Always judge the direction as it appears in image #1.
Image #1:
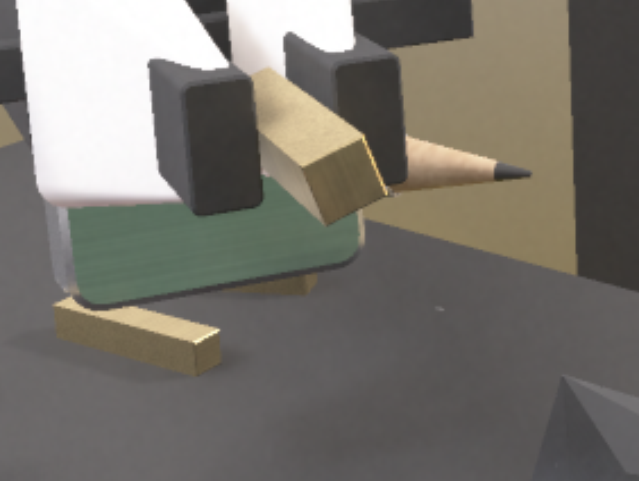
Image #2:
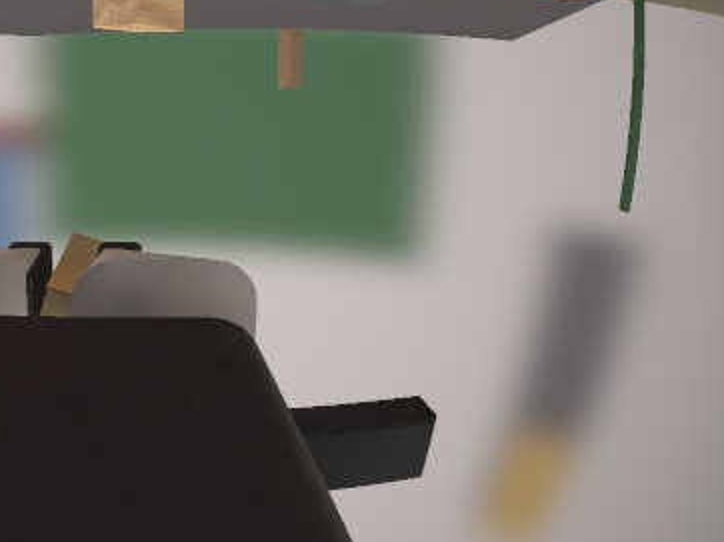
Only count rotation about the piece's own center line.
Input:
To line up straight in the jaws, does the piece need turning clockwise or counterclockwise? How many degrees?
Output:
Clockwise, 17.8 deg
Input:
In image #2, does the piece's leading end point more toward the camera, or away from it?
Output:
Away
